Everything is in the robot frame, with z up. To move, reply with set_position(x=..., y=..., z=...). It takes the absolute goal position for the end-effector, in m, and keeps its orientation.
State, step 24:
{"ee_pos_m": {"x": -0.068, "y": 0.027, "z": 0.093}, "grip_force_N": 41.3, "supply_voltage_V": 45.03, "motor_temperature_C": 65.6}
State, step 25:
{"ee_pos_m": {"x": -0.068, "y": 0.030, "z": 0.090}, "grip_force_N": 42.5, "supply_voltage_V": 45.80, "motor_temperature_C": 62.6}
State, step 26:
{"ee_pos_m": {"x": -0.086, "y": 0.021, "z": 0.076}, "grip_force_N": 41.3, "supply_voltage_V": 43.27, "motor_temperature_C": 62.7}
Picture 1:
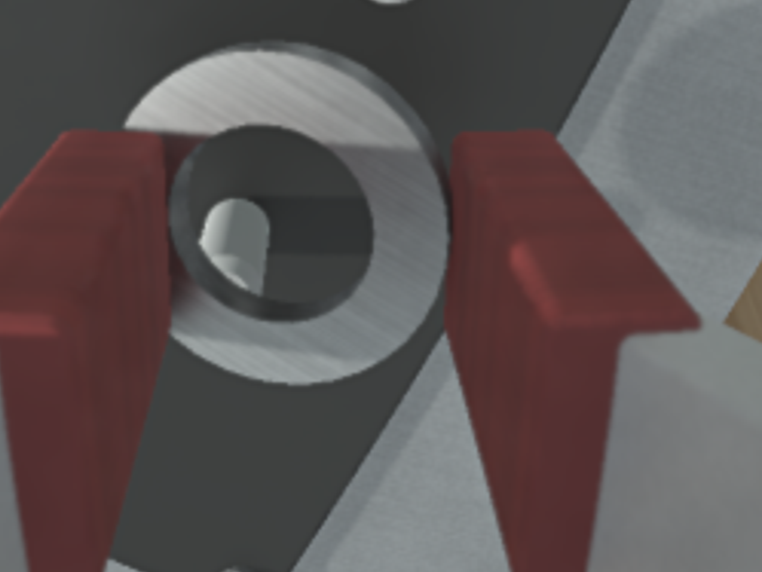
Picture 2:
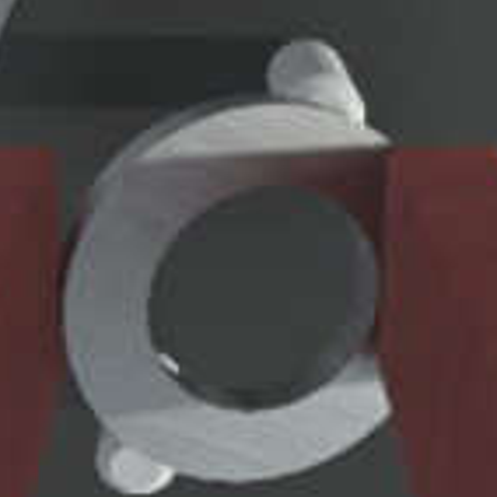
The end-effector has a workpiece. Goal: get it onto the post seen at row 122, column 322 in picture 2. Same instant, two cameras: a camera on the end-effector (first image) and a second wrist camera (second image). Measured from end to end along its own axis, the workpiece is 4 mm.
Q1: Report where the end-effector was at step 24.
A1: {"x": -0.068, "y": 0.027, "z": 0.093}
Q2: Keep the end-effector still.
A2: set_position(x=-0.086, y=0.021, z=0.076)
